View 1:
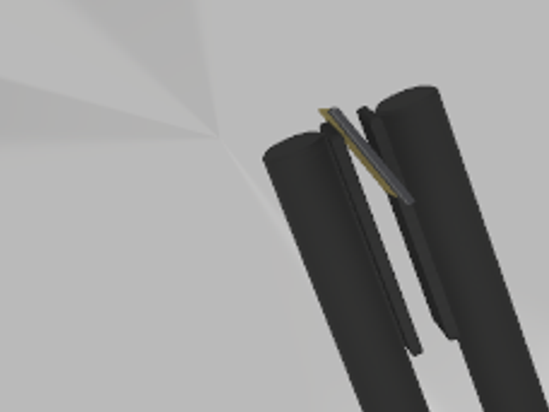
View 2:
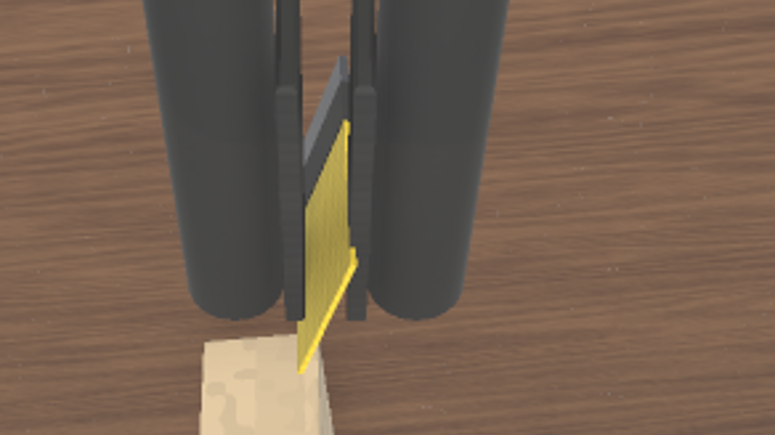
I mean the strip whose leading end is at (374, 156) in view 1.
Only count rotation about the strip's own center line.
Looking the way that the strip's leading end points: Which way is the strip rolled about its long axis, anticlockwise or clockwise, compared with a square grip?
clockwise
